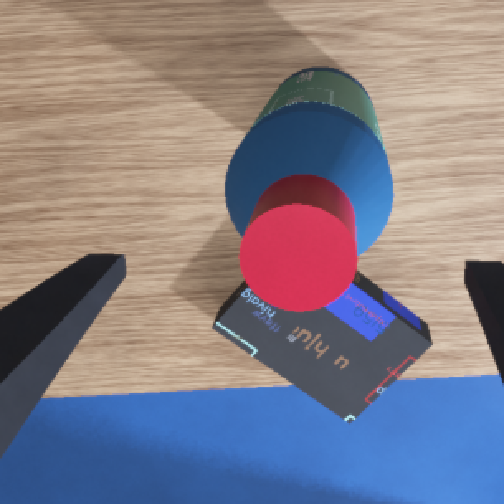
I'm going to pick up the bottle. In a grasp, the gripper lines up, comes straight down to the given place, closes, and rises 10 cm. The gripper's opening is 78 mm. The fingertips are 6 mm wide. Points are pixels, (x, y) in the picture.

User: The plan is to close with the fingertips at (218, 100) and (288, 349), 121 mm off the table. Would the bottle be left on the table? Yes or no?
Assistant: Yes
